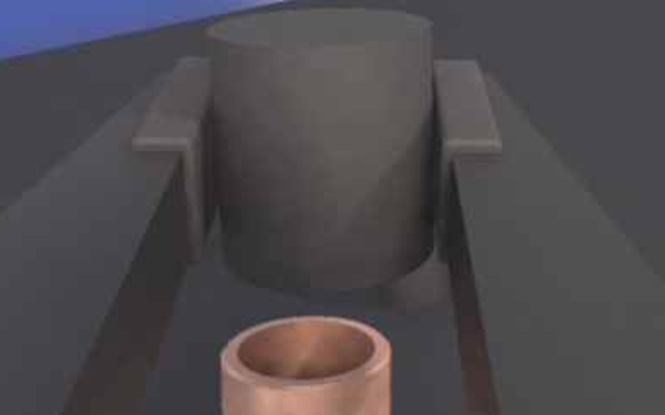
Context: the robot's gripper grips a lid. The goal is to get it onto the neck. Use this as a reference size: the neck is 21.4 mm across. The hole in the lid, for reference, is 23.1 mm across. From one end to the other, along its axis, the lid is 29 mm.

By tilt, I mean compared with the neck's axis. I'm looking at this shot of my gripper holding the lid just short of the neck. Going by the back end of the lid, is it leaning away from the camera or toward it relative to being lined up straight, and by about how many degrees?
Toward the camera, 5°
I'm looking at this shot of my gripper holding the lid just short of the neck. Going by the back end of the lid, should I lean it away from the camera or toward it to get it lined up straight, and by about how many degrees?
Away from the camera, 5°
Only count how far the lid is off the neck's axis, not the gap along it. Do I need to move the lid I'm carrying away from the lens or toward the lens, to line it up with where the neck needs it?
I need to move it toward the lens.
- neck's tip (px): (306, 348)
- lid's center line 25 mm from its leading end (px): (321, 55)
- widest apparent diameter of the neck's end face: 162 px
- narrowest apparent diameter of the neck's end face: 69 px
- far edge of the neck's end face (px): (307, 316)
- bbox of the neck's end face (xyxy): [224, 316, 386, 385]
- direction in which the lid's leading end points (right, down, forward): [0.01, 0.97, 0.24]
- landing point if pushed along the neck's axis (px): (330, 342)
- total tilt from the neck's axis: 5°
